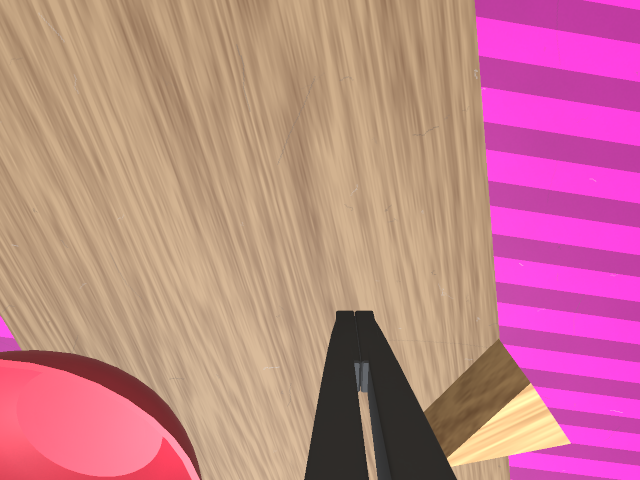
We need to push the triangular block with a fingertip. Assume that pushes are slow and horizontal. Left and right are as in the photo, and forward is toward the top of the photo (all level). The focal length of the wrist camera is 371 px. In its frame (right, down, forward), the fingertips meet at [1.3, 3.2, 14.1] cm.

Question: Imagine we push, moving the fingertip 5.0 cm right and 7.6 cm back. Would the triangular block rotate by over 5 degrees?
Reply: Yes.

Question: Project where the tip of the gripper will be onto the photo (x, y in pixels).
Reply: [461, 469]

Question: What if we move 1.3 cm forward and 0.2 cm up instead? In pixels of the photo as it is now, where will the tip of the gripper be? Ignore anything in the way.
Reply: [355, 294]

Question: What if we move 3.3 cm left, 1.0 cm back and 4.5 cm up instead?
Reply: [244, 446]

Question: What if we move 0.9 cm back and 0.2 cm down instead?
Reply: [353, 341]

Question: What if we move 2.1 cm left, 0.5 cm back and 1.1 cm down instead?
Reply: [299, 318]
